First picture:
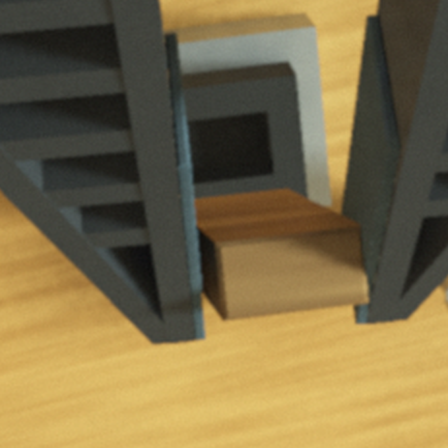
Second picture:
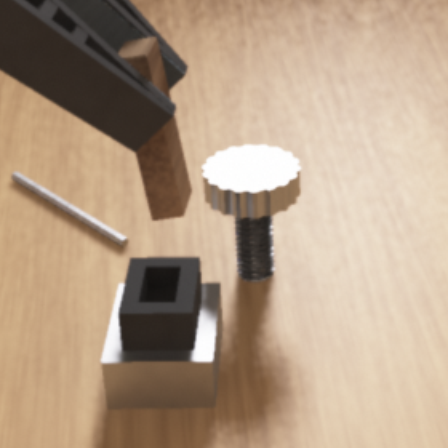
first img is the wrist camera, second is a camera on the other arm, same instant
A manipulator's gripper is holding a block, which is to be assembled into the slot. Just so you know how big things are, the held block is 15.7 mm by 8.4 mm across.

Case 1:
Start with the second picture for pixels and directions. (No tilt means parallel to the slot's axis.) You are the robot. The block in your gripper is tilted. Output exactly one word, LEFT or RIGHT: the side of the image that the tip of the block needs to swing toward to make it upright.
LEFT
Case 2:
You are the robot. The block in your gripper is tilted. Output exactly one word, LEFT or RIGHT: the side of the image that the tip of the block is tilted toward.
RIGHT
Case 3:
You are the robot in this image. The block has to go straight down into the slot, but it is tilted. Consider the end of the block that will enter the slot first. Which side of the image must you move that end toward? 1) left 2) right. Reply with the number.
1
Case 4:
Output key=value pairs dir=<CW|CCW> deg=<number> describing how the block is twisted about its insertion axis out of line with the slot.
dir=CW deg=1.8
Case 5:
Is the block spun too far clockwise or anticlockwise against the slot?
clockwise
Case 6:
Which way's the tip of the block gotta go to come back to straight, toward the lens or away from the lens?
Away
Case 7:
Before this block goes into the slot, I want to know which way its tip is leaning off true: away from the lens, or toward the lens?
Toward the lens
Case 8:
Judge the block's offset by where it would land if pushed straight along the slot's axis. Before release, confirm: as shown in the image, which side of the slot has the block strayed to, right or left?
Right
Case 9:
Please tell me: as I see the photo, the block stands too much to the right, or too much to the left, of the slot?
Too much to the right
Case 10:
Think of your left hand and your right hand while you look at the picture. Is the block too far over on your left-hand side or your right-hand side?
It's too far over on the right-hand side.
